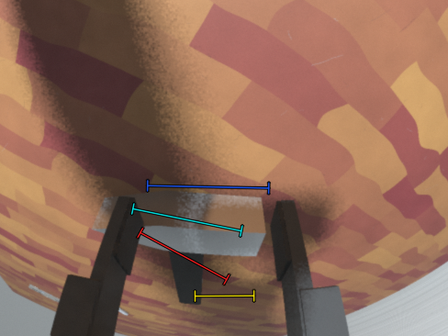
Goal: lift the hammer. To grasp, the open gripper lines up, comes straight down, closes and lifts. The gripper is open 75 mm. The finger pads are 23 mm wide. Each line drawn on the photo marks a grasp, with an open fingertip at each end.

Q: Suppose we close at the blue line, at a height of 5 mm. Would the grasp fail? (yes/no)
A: yes
